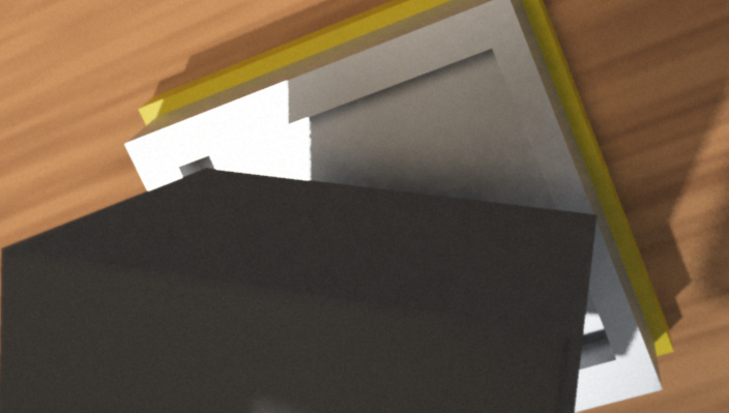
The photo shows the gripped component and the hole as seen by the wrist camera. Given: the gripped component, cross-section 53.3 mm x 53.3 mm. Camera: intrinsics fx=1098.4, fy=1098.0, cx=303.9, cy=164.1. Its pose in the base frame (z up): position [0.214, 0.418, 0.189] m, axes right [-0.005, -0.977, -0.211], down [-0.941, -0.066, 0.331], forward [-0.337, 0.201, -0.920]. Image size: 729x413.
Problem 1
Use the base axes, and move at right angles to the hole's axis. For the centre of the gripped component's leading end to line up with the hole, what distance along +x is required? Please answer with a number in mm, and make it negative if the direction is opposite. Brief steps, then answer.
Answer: Move right ≈ -2.9 mm, along [-0.25, -0.97, 0.00]
Move to the far side ≈ -1.7 mm, along [-0.97, 0.25, 0.00]
x: -2.9 × -0.25 + -1.7 × -0.97 = 2.4 mm
=> 2.4
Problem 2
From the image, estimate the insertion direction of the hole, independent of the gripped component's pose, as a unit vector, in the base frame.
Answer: [0.00, 0.00, -1.00]
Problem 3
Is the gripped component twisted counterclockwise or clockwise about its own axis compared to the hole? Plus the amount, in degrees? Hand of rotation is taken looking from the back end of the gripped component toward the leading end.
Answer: 25 degrees clockwise
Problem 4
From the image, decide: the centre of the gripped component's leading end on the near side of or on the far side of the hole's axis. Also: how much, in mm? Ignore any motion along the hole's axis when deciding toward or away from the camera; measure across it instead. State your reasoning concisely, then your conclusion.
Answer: Leading end at (377, 378), hole at (393, 261)
Gap along the axis ≈ 33.1 mm
Pushed straight in, it lands at (407, 276)
Its miss has a component of 9.4 px to the far side
Scale that way ≈ 5.43 px/mm
Offset = 9.4 / 5.43 = 1.7 mm
=> 1.7 mm to the far side
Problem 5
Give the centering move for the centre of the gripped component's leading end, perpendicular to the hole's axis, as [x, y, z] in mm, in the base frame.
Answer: [2.4, 2.4, 0.0]
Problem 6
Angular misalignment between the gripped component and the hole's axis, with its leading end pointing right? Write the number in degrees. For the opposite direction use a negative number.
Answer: 7
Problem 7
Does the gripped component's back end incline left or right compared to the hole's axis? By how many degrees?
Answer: 7 degrees left
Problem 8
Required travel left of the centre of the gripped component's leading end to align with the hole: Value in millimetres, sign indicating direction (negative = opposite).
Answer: 2.9
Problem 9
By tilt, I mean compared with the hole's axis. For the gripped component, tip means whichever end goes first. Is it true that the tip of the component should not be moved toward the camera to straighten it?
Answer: No
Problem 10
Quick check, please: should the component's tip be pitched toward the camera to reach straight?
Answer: Yes
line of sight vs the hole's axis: 26 degrees
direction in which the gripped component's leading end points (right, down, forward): [0.29, -0.15, 0.95]
